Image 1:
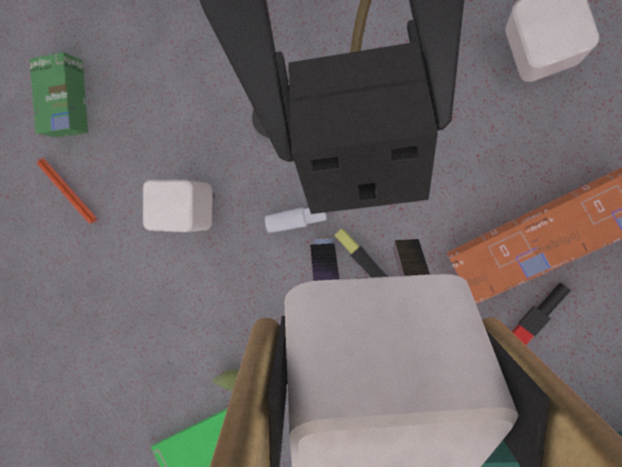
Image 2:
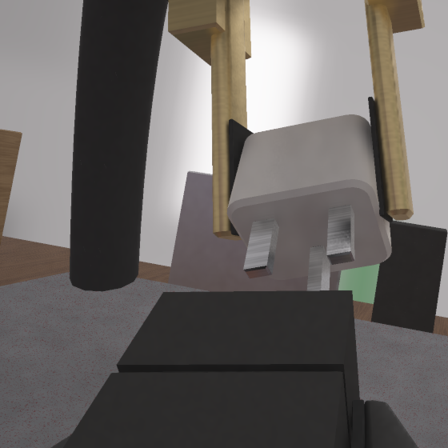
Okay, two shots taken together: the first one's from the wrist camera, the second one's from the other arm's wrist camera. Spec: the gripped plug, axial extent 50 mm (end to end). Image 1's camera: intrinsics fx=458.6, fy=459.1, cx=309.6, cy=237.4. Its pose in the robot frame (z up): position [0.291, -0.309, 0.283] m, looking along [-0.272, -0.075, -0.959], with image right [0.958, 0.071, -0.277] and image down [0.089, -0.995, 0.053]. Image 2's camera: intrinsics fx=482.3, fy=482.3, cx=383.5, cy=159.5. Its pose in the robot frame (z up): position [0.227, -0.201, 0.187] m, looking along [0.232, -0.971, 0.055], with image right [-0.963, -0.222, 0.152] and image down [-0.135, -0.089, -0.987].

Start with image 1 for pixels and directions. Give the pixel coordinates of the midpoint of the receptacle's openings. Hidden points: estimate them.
(366, 179)
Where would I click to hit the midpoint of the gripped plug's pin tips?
(360, 268)
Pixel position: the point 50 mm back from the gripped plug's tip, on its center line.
(396, 458)
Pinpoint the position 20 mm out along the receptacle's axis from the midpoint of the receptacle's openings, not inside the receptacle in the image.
(374, 239)
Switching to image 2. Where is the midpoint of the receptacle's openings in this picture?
(267, 351)
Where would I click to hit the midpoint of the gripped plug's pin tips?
(309, 287)
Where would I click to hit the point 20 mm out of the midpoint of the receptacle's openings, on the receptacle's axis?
(286, 289)
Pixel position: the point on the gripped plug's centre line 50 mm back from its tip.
(318, 164)
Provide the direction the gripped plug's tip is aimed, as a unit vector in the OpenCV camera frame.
[0.05, 0.65, -0.75]
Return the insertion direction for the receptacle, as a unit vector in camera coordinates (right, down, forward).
[-0.02, 0.42, -0.91]
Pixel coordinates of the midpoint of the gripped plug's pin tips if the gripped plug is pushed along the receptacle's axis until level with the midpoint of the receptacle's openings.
(290, 366)
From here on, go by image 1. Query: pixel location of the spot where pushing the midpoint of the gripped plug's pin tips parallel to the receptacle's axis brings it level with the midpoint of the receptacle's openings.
(352, 189)
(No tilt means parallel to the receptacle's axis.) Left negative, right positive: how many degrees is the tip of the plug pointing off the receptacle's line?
-3.7°
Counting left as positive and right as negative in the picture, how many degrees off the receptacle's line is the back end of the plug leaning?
-3.7°
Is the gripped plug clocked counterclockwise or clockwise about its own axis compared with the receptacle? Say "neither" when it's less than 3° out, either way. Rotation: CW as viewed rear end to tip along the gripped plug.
clockwise
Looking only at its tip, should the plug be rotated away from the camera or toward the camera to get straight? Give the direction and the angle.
Toward the camera, 15.9°
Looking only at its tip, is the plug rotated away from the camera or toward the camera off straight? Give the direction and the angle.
Away from the camera, 15.9°
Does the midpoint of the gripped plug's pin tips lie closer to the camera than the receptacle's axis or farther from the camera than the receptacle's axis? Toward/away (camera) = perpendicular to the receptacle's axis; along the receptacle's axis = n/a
farther
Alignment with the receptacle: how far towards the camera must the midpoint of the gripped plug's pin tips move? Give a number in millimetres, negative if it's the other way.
5
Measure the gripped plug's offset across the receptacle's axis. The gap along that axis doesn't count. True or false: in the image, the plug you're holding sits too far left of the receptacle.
True
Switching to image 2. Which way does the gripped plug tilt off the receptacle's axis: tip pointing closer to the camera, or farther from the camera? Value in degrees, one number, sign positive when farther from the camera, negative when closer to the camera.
14.1
